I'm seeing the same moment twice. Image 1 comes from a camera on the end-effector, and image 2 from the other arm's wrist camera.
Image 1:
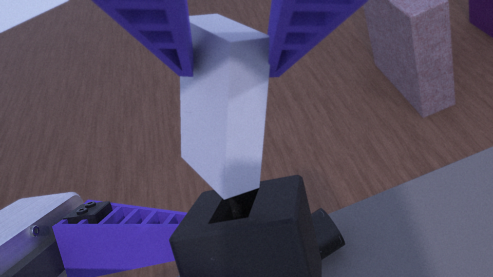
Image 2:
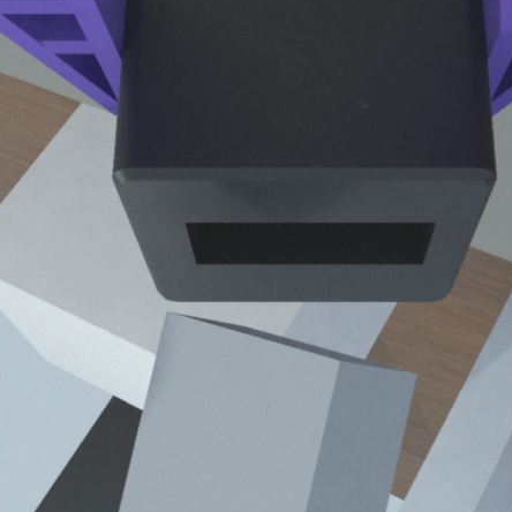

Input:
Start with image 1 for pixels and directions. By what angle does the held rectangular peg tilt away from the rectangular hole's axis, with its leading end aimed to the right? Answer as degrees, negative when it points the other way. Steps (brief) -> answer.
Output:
Leading end at [218, 171]
50 mm back along its center line: [222, 30]
If it were straight, that would be at [180, 29]
The difference has a component of 39.5 px to the right
At about 3.18 px/mm, that's 39.5 / 3.18 = 12.4 mm
Its tail end leans asin(12.4 / 50) = 14° that way, so its leading end points to the left
=> -14

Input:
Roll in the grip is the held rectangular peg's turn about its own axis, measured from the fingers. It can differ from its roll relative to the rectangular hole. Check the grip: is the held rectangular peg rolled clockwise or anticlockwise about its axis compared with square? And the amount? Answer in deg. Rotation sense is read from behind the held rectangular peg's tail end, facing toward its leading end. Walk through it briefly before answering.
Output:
Across its leading end, its midline runs from [201, 176] to [234, 166]
Square in the fingers, that would run from [198, 170] to [238, 172]
So it's rolled about 32° anticlockwise
=> anticlockwise, 32°

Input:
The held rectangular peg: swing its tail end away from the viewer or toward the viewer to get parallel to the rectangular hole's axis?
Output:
away

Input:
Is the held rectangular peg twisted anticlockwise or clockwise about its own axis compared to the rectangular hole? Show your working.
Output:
Across its leading end, its midline runs from [201, 176] to [234, 166]
Matched to the rectangular hole, that would run from [199, 169] to [237, 173]
So it's rolled about 42° anticlockwise
=> anticlockwise

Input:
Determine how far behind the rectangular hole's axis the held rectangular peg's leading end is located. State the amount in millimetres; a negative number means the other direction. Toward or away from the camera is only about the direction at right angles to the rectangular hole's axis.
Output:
-2.2

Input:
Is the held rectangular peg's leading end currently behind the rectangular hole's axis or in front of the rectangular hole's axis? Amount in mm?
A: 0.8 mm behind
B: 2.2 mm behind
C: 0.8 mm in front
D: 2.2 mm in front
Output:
D

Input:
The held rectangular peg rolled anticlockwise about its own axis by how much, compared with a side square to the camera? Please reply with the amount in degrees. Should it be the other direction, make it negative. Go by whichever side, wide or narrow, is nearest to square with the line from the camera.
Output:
32

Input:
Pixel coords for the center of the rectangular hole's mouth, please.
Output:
[236, 202]

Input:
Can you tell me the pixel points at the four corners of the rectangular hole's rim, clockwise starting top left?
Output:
[226, 191], [260, 184], [248, 217], [207, 224]

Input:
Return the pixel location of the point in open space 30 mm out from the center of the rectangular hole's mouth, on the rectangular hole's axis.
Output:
[215, 124]

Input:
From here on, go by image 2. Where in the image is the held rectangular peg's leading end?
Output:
[285, 341]

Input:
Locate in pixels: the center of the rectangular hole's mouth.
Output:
[310, 244]

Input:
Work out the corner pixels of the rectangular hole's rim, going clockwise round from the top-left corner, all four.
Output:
[184, 222], [436, 222], [423, 264], [196, 264]

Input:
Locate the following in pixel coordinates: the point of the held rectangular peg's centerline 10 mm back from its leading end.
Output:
[267, 421]

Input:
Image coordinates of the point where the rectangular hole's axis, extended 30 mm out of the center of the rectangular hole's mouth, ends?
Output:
[310, 478]

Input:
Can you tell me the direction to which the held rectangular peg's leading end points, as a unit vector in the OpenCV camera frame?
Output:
[0.23, -0.97, 0.04]

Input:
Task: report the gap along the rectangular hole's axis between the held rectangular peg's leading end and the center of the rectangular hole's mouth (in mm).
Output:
13.8 mm

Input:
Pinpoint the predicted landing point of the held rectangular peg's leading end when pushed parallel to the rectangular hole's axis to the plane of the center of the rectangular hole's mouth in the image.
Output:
[286, 237]

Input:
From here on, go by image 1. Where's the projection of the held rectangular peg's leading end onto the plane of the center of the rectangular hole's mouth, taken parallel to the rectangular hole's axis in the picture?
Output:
[228, 207]

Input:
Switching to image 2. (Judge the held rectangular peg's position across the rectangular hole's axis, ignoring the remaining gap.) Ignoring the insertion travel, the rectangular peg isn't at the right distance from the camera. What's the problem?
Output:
It's too close to the camera.

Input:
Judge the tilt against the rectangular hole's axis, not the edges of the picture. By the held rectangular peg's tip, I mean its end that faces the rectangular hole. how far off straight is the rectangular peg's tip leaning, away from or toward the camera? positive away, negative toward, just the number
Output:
-20°
